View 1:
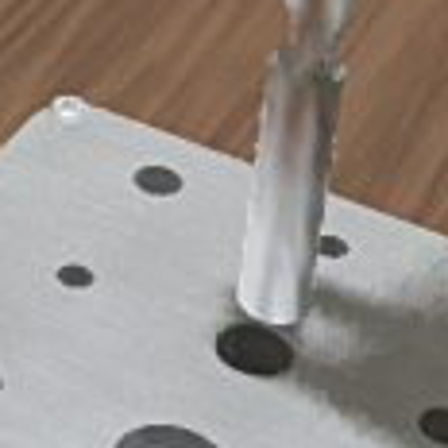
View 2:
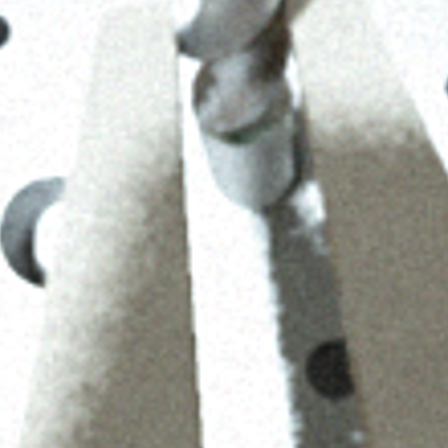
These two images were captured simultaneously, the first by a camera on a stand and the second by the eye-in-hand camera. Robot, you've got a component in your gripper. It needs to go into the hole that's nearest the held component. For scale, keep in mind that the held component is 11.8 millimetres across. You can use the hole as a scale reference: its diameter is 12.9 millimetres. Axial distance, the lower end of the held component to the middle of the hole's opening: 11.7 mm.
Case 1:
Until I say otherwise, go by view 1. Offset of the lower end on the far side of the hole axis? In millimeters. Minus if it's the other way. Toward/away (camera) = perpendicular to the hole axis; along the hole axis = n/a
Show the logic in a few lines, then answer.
Lower end at (273, 306), hole at (254, 348)
Gap along the axis ≈ 11.7 mm
Pushed straight in, it lands at (265, 364)
Its miss has a component of 13.2 px nearer to the camera
Scale that way ≈ 3.9 px/mm
Offset = 13.2 / 3.9 = 3.4 mm
Final answer: -3.4
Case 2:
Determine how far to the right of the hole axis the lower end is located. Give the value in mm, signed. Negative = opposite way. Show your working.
Lower end at (273, 306), hole at (254, 348)
Gap along the axis ≈ 11.7 mm
Pushed straight in, it lands at (265, 364)
Its miss has a component of 12.5 px to the right
Scale that way ≈ 6.23 px/mm
Offset = 12.5 / 6.23 = 2.0 mm
Final answer: 2.0
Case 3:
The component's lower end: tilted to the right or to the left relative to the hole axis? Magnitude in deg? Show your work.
Lower end at (273, 306)
50 mm back along its center line: (310, 43)
If it were straight, that would be at (310, 43)
The difference has a component of 0.0 px to the left
At about 6.62 px/mm, that's 0.0 / 6.62 = 0.0 mm
Its tail end leans asin(0.0 / 50) = 0° that way
Final answer: 0°
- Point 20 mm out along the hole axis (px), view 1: (268, 249)
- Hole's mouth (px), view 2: (261, 161)
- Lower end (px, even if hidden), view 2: (250, 170)
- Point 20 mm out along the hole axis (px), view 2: (259, 133)
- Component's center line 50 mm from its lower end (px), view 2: (239, 86)
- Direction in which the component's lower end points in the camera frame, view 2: [0.07, 0.31, 0.95]
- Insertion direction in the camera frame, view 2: [0.07, 0.31, 0.95]
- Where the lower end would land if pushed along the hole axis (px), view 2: (252, 185)
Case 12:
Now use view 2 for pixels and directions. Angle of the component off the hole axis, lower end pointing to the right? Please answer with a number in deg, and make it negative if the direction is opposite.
0
